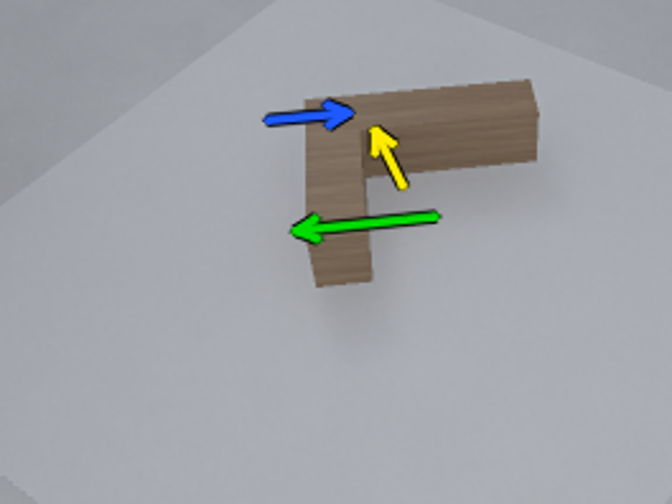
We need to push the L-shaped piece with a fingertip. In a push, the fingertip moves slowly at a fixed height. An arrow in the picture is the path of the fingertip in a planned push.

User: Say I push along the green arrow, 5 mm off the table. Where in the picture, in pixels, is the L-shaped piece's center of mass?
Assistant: (392, 157)

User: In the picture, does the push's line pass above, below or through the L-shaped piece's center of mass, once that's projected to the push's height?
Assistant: Below it

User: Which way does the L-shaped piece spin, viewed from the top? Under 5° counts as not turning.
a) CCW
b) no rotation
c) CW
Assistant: c
